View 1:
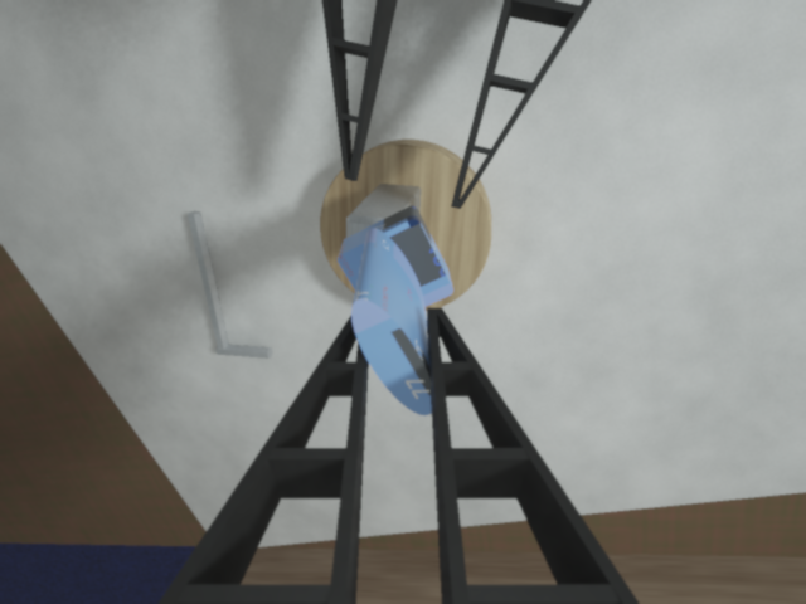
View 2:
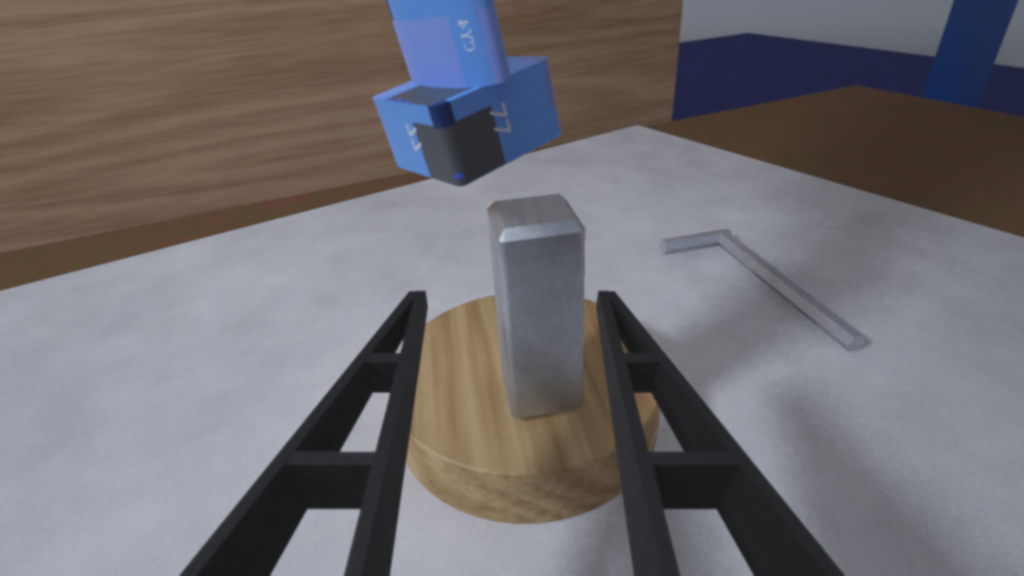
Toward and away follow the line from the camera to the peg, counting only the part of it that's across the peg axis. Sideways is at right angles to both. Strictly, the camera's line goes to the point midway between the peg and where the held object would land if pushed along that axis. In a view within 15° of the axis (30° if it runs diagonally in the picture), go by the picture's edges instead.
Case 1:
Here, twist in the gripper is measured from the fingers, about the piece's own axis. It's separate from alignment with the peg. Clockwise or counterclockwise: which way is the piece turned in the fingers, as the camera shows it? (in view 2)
counterclockwise
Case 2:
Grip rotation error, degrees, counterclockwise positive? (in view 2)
+27°
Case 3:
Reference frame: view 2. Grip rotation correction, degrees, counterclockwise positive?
-27°
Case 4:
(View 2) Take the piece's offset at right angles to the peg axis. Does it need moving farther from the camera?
Yes.
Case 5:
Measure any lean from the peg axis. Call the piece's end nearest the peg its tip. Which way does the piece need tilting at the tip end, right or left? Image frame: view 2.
Left
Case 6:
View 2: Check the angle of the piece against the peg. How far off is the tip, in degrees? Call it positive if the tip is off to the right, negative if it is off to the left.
+10°
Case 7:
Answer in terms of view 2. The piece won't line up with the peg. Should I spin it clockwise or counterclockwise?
Spin it 29° clockwise.
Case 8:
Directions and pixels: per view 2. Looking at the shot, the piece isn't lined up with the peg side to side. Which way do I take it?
Right
